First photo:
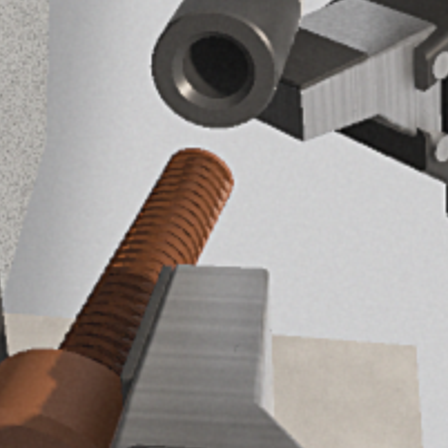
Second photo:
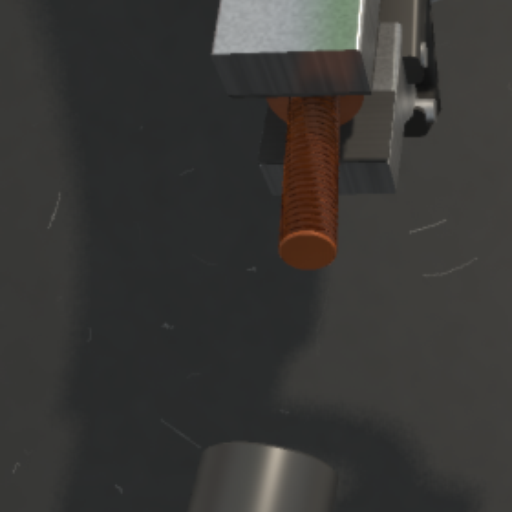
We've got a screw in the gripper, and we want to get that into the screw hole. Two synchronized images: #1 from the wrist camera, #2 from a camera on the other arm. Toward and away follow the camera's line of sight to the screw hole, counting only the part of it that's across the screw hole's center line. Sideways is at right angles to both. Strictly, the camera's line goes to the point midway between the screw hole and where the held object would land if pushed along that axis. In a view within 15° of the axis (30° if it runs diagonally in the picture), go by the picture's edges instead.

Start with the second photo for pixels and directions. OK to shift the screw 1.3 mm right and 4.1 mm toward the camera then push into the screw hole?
Not yet. That move goes the wrong way. Swing the screw's rear end 8° right and 12° toward the camera, pivoting on its tip. Shift the screw 1.3 mm right and 4.1 mm away from the camera. Then slide it straight in.
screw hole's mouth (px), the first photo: x=213, y=70
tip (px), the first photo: x=200, y=174
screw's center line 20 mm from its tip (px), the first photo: x=129, y=307
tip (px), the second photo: x=307, y=252
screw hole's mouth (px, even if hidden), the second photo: x=270, y=466
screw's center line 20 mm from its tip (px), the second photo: x=312, y=149
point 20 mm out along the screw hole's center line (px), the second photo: x=301, y=323
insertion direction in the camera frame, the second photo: [-0.12, 0.87, -0.49]
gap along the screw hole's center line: 28.5 mm
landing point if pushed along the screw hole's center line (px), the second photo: x=262, y=454
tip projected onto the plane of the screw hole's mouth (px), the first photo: x=245, y=71
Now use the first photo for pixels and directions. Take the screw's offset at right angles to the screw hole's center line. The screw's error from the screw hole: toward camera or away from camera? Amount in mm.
Toward camera, 1.9 mm.
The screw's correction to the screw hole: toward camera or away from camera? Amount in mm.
Away from camera, 1.9 mm.
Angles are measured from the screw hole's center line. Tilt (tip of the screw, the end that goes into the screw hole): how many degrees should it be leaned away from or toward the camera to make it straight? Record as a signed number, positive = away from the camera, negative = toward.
14°
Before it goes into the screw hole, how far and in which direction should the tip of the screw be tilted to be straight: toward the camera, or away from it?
14° away from the camera
